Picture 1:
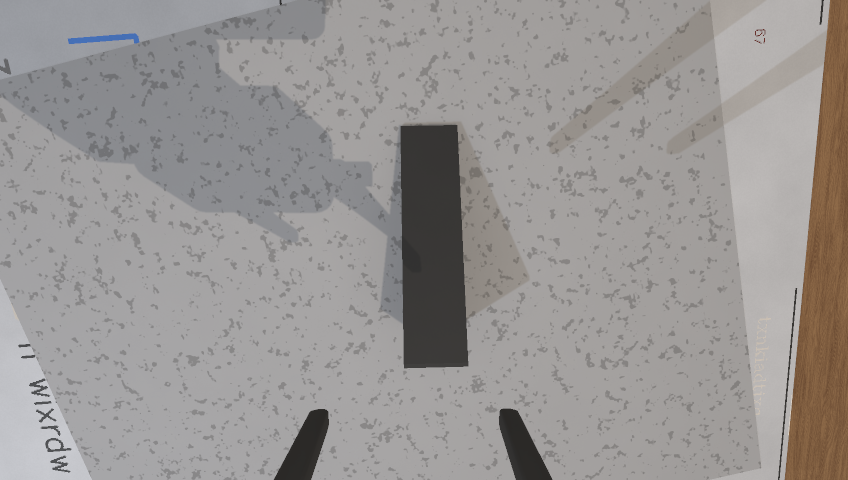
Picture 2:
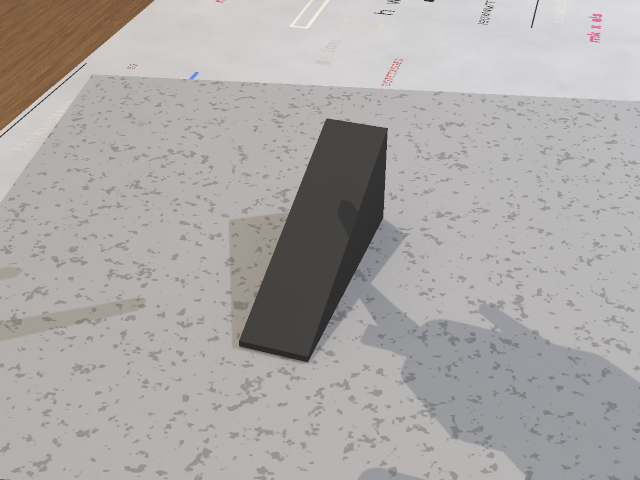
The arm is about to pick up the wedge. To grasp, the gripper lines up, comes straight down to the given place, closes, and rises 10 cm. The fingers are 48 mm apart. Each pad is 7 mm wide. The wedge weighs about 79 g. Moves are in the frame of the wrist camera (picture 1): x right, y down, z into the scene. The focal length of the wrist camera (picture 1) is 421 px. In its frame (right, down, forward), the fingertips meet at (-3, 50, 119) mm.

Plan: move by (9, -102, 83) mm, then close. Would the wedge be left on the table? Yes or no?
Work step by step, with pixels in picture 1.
Open fingertips: (386, 131) and (486, 132)
Their height above the table: 21 mm
Way in: clear.
Between the pads: nothing. They close 14 mm short of it.
Answer: Yes

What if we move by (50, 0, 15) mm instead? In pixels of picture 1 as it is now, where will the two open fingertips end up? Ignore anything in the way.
(497, 398) and (647, 397)
